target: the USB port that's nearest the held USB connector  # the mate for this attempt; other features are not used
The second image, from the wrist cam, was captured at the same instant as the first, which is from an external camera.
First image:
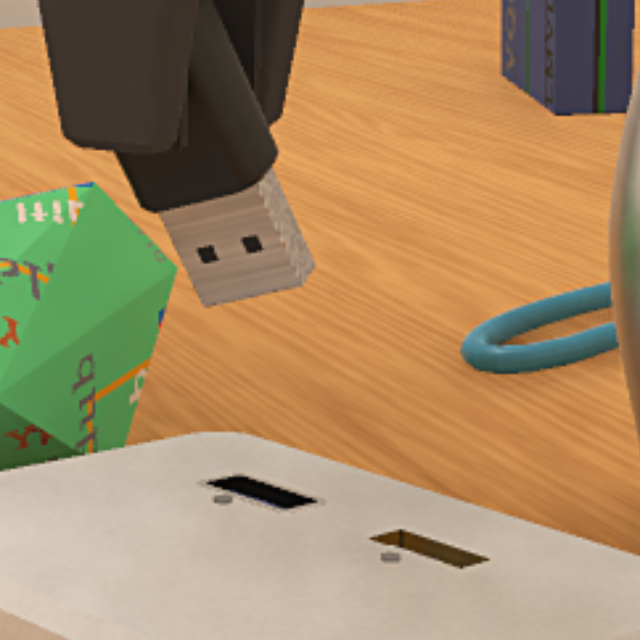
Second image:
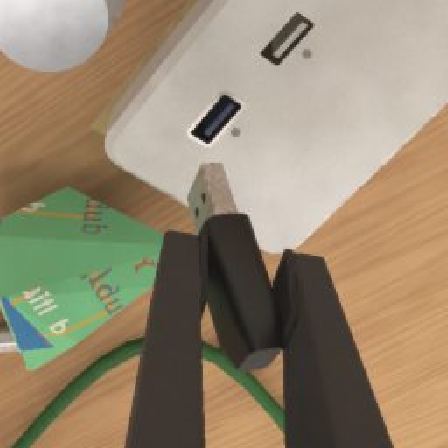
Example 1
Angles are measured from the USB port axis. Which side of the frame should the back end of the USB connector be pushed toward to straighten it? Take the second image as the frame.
Left

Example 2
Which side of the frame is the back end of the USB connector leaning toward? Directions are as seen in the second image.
Right

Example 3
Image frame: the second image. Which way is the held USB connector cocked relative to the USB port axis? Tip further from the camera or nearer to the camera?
nearer

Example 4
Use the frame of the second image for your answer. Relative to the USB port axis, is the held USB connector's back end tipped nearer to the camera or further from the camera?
further

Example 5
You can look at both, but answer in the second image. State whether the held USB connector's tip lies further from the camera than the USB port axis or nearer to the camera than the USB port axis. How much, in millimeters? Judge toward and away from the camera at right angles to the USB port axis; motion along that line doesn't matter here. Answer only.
further, 1.0 mm

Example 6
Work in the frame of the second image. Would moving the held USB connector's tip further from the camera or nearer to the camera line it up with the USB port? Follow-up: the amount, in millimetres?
nearer, 1.0 mm

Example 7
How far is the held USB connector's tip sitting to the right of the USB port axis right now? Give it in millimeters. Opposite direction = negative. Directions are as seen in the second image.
-2.2

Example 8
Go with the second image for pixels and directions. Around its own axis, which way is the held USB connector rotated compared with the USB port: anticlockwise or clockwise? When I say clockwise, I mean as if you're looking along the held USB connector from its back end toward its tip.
anticlockwise

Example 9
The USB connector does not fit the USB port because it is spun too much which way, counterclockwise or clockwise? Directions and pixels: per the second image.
counterclockwise

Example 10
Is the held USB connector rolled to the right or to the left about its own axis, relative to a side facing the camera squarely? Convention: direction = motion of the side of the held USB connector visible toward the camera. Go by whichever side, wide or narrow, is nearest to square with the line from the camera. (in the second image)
right

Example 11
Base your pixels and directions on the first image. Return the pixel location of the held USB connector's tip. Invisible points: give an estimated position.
(260, 287)

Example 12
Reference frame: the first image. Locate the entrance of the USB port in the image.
(261, 492)

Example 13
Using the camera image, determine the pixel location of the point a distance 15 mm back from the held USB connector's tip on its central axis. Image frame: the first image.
(199, 156)

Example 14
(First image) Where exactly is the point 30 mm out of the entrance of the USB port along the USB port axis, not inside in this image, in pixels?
(266, 206)

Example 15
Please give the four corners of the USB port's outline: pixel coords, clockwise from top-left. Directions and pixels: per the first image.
(203, 483), (239, 475), (320, 501), (284, 510)

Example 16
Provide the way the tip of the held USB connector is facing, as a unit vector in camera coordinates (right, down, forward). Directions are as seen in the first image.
[0.35, 0.78, 0.53]

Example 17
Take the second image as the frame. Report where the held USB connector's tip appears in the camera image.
(203, 180)

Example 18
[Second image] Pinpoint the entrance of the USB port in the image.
(216, 119)

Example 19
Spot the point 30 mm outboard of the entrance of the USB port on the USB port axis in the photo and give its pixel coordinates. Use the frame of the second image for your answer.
(214, 202)

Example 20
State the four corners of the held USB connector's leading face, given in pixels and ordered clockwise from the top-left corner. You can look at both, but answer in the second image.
(200, 163), (222, 161), (206, 195), (186, 197)

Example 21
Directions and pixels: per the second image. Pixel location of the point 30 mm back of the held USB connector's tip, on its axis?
(245, 316)

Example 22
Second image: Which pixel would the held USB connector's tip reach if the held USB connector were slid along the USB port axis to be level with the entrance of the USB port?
(205, 123)

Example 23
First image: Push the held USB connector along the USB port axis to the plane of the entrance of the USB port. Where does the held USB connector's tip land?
(256, 485)
